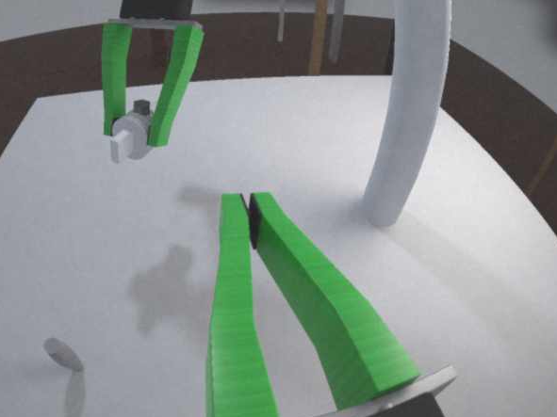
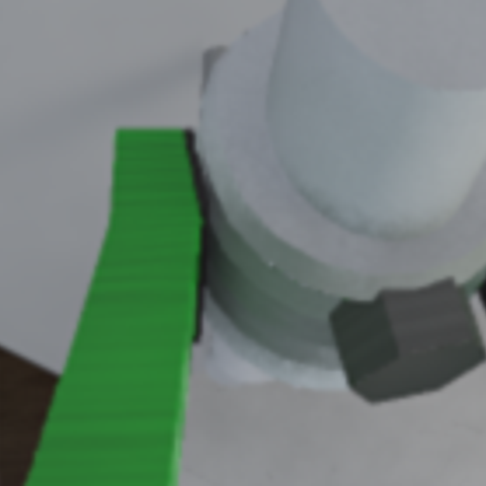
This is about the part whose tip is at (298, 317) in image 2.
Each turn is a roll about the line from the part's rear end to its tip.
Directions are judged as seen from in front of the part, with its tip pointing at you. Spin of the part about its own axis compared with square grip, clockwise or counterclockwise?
Clockwise
